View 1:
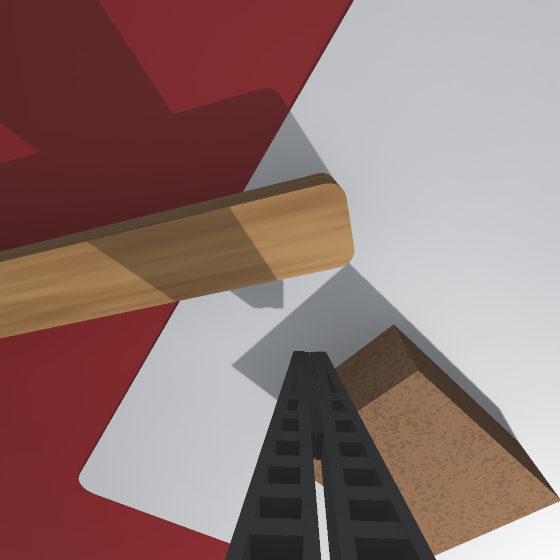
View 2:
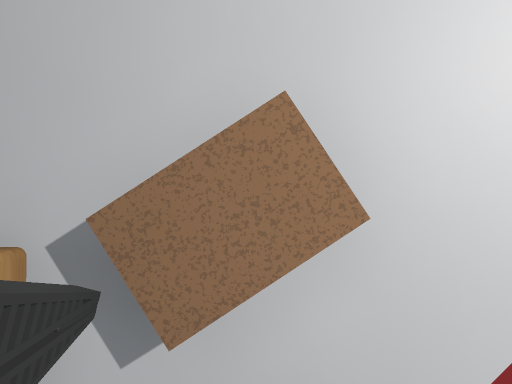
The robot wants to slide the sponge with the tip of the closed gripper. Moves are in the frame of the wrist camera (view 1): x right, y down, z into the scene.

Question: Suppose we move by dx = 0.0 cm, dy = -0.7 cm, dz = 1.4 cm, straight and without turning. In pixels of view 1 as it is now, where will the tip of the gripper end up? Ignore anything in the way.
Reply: [307, 341]

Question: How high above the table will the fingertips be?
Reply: 0.6 cm

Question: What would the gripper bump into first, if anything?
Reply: Nothing

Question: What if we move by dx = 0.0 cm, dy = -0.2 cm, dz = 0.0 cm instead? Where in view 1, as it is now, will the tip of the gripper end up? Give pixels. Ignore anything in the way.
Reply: [309, 358]
